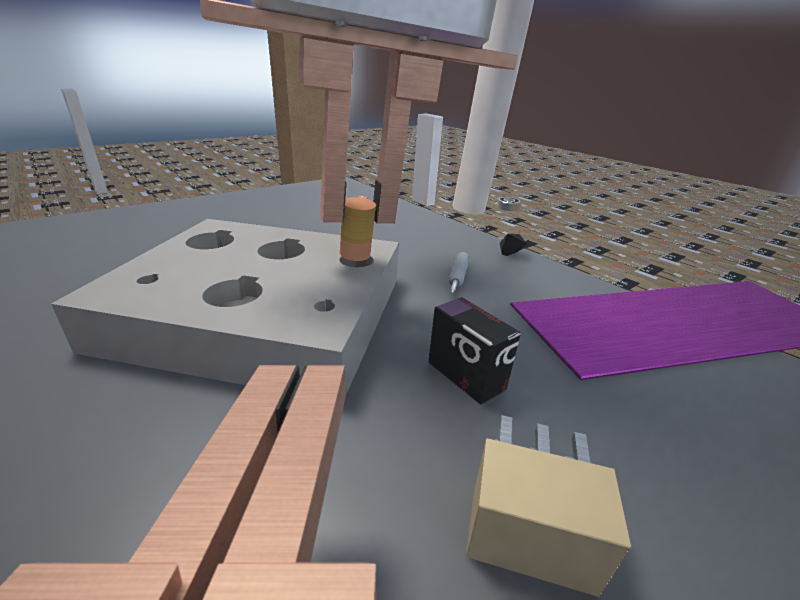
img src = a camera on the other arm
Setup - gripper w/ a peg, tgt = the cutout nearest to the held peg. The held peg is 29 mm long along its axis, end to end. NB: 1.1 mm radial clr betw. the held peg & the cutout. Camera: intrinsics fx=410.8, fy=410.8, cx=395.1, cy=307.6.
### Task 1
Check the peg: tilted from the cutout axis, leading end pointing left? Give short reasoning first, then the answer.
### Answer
Leading end at (355, 253)
20 mm back along its center line: (358, 219)
If it were straight, that would be at (355, 218)
The difference has a component of 3.0 px right
At about 1.93 px/mm, that's 3.0 / 1.93 = 1.6 mm
Its tail end leans asin(1.6 / 20) = 5° that way, so its leading end points left
=> yes

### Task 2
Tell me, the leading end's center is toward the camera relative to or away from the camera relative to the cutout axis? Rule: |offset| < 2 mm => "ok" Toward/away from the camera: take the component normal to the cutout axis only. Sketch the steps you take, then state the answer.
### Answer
Leading end at (355, 253), cutout at (356, 259)
Gap along the axis ≈ 5.1 mm
Pushed straight in, it lands at (355, 261)
Its miss has a component of 2.3 px toward the camera
Scale that way ≈ 0.76 px/mm
Offset = 2.3 / 0.76 = 3.0 mm
=> toward

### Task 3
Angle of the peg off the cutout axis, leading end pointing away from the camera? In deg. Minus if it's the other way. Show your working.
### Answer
If it were straight, the peg would be seen about 66° from end-on
It's seen about 62° from end-on
Its tail end leans 66 - 62 = 4° toward the camera, so its leading end points away from the camera
=> +4
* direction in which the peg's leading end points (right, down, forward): [-0.13, 0.82, 0.56]
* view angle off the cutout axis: 65°
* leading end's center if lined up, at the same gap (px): (356, 251)
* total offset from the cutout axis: 3.2 mm
